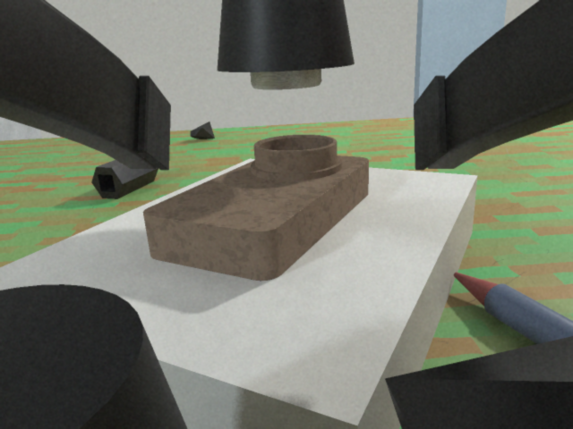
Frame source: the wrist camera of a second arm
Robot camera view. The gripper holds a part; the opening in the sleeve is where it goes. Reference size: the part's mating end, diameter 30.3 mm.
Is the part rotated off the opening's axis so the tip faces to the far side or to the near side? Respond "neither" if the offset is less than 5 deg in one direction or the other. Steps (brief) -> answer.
If it were straight, the part would be seen about 85° from end-on
It's seen about 85° from end-on
Its top leans 85 - 85 = 0°
=> neither

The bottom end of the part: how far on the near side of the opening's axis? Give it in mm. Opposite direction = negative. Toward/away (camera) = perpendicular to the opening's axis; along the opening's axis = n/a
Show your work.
Tip at [286, 85], opening at [295, 142]
Gap along the axis ≈ 23.5 mm
Pushed straight in, it lands at [289, 140]
Its miss has a component of 2.4 px to the far side
Scale that way ≈ 0.45 px/mm
Offset = 2.4 / 0.45 = 5.3 mm
=> -5.3

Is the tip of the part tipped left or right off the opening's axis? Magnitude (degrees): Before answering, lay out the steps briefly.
Tip at [286, 85]
30 mm back along its center line: [282, 9]
If it were straight, that would be at [282, 9]
The difference has a component of 0.3 px right
At about 2.45 px/mm, that's 0.3 / 2.45 = 0.1 mm
Its top leans asin(0.1 / 30) = 0° that way
=> 0 deg

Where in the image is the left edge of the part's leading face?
[253, 87]

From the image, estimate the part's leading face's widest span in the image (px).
67

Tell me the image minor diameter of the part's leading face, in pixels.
6

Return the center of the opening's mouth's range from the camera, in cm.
20.7 cm

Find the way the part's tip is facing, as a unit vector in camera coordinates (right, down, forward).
[0.05, 0.93, 0.36]
